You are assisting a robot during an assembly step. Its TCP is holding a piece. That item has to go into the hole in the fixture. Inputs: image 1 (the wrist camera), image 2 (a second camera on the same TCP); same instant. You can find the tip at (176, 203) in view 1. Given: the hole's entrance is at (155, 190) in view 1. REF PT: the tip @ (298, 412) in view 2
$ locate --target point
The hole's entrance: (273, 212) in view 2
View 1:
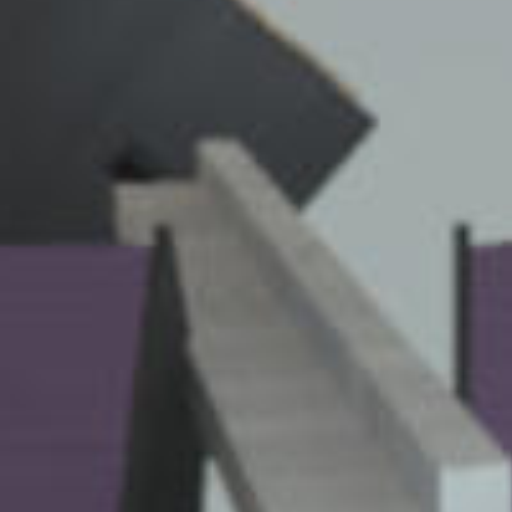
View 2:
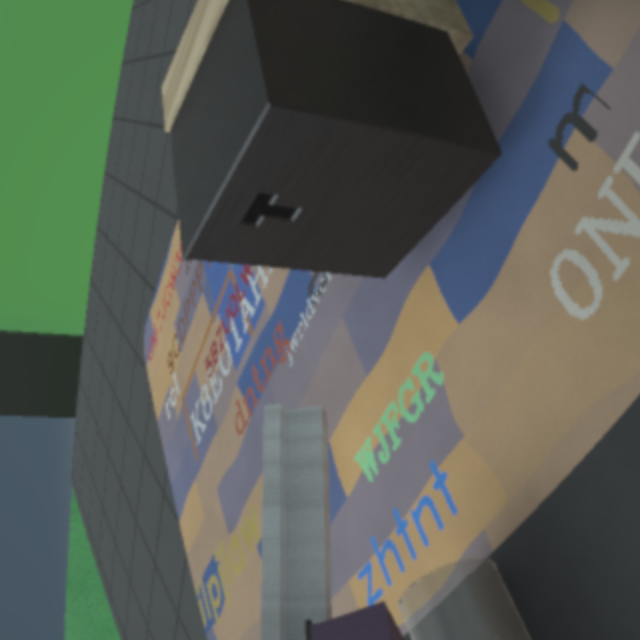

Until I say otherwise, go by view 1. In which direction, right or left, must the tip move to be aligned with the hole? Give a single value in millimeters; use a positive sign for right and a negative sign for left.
-3
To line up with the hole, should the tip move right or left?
left
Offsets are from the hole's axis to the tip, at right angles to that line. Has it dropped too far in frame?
No
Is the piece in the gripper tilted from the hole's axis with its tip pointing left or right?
left
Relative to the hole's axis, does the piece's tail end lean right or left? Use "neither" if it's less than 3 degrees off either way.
right
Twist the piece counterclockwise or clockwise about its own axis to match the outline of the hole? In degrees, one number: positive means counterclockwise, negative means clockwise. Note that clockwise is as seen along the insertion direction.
-42
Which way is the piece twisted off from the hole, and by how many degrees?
Counterclockwise, 42°
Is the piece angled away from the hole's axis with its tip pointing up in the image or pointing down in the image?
up
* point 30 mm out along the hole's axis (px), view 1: (146, 227)
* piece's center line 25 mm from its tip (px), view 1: (219, 276)
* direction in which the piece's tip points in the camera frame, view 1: [-0.26, -0.31, 0.91]
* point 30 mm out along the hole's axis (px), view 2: (297, 339)
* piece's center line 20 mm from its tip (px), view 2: (299, 515)
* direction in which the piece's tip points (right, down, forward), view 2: [0.00, -0.85, 0.53]
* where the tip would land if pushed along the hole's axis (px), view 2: (264, 225)
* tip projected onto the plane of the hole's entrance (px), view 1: (184, 155)
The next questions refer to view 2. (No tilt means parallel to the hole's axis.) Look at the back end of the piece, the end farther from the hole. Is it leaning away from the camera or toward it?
Toward it
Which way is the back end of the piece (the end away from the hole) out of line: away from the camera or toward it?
Toward it
